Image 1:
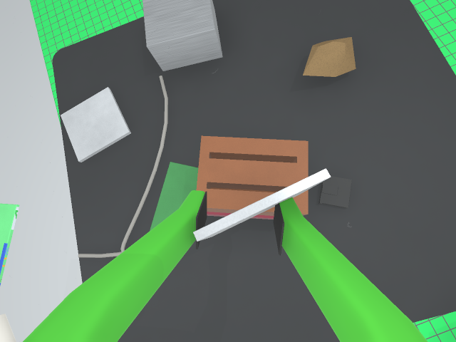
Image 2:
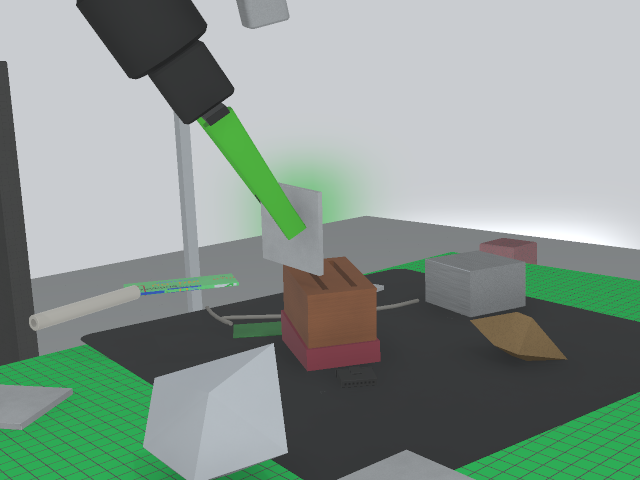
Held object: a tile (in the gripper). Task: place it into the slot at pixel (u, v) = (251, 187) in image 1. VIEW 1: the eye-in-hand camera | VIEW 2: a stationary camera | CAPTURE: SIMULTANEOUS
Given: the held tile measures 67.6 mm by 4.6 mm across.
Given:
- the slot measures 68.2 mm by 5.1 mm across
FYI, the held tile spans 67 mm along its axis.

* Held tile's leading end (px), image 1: [254, 212]
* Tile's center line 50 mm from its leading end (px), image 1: [259, 207]
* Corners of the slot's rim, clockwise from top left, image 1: [206, 181], [296, 187], [296, 193], [206, 188]
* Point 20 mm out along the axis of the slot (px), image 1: [252, 183]
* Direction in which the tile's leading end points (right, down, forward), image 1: [0.04, 0.21, 0.98]
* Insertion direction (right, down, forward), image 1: [0.04, 0.22, 0.97]
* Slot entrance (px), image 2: [314, 275]
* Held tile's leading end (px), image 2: [292, 266]
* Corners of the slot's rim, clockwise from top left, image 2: [301, 263], [306, 263], [328, 289], [322, 289]
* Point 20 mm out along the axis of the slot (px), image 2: [314, 252]
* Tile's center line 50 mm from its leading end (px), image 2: [290, 206]
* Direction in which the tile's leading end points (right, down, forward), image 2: [0.02, 0.96, 0.29]
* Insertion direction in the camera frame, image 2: [0.01, 0.96, 0.29]
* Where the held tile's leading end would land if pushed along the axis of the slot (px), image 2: [292, 279]
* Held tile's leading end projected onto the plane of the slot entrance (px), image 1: [253, 213]
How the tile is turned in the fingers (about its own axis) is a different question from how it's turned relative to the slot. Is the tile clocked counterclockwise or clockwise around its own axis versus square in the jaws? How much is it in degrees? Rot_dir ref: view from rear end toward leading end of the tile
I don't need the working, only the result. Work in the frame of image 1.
Counterclockwise, 29.0°
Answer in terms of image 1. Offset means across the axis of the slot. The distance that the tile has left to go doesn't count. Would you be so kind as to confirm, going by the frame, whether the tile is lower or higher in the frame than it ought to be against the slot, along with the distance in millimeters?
Lower, 19.3 mm
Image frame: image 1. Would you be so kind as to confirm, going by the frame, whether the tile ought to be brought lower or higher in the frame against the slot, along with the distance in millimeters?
Higher, 19.3 mm
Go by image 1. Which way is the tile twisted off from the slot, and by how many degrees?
Counterclockwise, 29.0°
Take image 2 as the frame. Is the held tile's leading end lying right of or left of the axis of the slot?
Left
